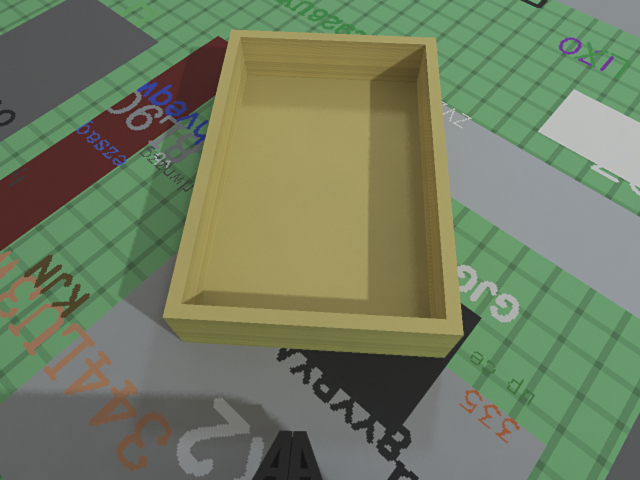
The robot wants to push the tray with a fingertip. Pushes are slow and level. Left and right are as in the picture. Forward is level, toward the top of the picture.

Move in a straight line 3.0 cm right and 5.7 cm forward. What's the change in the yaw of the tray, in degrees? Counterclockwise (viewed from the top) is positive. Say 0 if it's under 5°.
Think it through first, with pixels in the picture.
The push goes from [293, 450] to [395, 250].
In the picture, it goes mostly up.
The center of mass is at [323, 179].
The push's line passes right of the center of mass.
Pushing up, right of the center of mass, turns it counterclockwise.
Answer: 18
